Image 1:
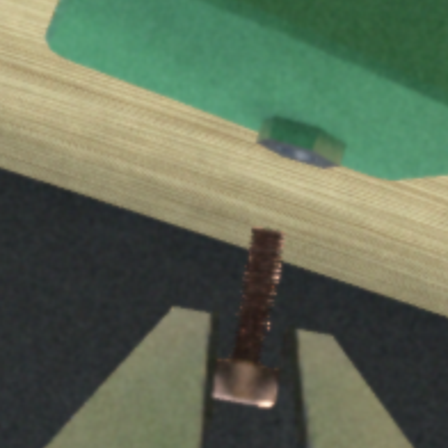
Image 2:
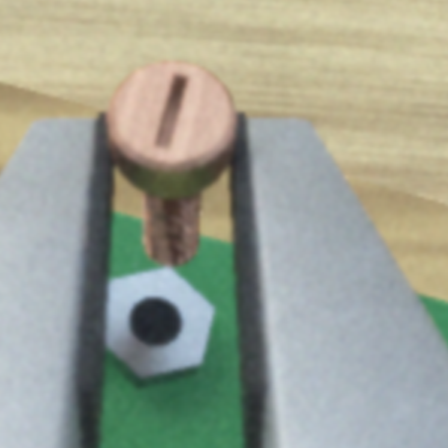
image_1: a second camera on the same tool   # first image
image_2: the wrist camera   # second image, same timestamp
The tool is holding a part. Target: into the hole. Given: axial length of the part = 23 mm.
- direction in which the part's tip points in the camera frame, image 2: [0.00, 0.44, 0.90]
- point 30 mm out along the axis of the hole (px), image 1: [225, 370]
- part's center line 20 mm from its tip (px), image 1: [243, 377]
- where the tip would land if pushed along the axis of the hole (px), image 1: [293, 157]
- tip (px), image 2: [171, 243]
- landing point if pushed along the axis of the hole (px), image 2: [156, 292]
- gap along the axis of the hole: 10.5 mm
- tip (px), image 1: [269, 230]
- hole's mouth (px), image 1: [297, 154]
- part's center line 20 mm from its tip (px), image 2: [171, 132]
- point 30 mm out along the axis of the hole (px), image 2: [206, 164]
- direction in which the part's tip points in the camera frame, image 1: [0.18, -0.98, 0.05]
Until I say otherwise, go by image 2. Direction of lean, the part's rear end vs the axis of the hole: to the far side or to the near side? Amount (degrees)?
near side, 4 degrees
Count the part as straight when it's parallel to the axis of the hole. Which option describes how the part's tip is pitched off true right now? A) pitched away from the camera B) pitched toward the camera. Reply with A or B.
A
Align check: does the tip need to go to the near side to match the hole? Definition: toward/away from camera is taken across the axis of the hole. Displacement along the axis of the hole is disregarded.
yes
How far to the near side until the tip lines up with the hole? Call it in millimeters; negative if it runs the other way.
3.0
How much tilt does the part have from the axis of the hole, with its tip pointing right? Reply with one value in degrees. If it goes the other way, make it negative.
7
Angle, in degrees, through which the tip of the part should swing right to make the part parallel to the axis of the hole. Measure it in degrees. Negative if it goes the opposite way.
-7
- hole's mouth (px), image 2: [155, 321]
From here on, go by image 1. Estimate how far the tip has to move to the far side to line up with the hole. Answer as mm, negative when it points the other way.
-3.1
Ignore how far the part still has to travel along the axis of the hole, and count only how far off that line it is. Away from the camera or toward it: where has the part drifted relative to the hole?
Away from it
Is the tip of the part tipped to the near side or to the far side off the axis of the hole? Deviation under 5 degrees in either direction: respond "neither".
neither
